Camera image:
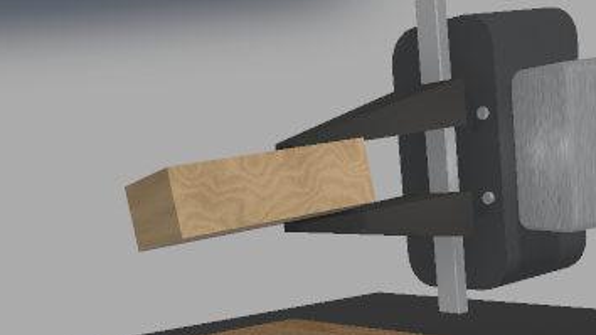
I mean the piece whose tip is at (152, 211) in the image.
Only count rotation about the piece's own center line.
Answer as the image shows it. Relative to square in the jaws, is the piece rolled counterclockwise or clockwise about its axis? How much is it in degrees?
9° counterclockwise
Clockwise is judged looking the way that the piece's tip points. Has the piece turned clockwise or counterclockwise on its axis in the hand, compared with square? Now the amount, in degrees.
9° clockwise
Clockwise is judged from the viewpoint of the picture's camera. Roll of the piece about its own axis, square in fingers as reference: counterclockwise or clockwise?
Counterclockwise
